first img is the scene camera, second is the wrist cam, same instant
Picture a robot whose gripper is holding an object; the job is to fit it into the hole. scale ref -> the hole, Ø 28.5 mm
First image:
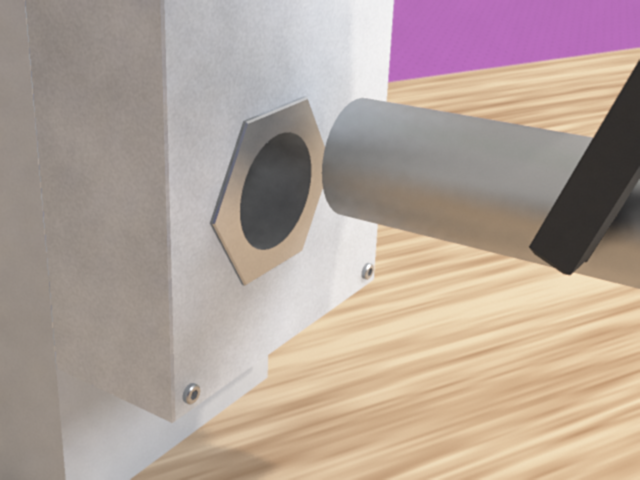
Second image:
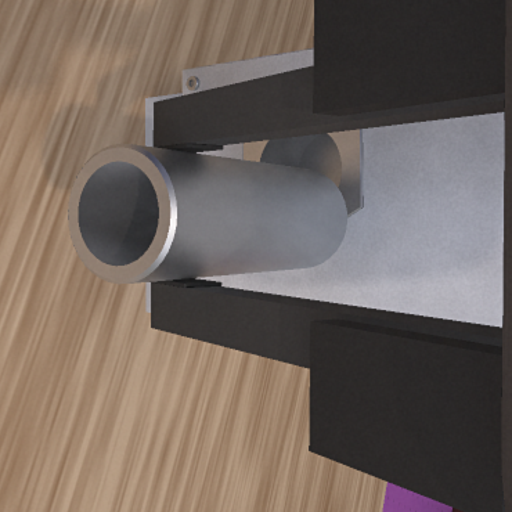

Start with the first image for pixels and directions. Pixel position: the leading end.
(355, 157)
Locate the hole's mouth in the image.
(277, 191)
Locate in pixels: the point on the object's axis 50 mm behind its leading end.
(555, 199)
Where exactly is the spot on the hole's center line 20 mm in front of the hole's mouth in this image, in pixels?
(349, 213)
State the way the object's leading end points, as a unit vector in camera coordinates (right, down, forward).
[-0.83, -0.22, 0.52]
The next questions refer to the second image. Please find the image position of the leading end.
(300, 218)
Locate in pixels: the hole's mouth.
(298, 170)
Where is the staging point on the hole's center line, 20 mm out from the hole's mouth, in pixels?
(262, 166)
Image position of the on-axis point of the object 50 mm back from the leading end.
(203, 215)
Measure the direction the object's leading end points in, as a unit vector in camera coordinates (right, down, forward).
[0.59, 0.02, 0.81]
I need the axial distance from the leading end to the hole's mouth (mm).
11.9 mm
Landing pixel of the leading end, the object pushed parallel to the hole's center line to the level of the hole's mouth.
(320, 218)
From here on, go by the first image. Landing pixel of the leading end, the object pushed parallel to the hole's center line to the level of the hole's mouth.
(313, 145)
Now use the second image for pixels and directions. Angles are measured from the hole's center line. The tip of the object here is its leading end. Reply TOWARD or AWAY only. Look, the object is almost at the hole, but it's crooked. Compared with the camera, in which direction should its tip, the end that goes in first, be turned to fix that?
TOWARD
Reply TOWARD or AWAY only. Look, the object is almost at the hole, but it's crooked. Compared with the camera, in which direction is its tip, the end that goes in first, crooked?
AWAY
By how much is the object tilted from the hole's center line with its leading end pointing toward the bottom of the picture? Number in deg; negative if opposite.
1
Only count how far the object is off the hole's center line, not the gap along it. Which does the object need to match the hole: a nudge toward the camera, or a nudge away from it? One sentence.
It needs a nudge away from the camera.
